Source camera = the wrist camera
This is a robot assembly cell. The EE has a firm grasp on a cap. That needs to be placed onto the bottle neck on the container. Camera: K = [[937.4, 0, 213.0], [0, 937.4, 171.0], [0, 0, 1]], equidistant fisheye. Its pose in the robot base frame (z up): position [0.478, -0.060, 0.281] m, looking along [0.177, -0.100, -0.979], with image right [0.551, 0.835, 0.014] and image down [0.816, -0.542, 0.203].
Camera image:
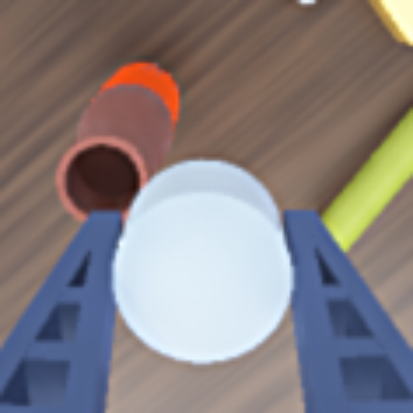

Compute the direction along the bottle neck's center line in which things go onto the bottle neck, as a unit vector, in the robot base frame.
[0.00, 0.00, -1.00]
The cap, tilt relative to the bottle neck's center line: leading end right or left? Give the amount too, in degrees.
1° right
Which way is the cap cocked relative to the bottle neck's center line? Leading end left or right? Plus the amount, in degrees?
1° right
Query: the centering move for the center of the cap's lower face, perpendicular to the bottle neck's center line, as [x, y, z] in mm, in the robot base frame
[-10.2, -14.9, 0.0]
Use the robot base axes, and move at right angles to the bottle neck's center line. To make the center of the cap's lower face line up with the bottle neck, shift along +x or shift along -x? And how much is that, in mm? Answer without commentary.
10.2 mm -x
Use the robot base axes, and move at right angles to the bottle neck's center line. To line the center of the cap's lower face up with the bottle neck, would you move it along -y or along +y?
-y
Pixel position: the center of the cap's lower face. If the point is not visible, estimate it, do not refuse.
(204,235)
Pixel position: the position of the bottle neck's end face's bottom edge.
(103,227)
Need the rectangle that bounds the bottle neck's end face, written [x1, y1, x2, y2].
[56, 135, 149, 227]
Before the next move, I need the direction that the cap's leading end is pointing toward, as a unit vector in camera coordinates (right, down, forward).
[0.00, -0.22, 0.98]
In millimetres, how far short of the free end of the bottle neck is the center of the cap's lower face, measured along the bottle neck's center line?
Unclear from nearly end-on: probably 29 to 47 mm. A side view would settle it.
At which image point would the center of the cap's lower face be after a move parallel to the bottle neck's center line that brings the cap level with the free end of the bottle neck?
(203,183)
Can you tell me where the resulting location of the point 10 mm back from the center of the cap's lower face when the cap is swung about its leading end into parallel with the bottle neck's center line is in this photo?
(204,256)
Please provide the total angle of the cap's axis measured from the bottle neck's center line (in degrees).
1
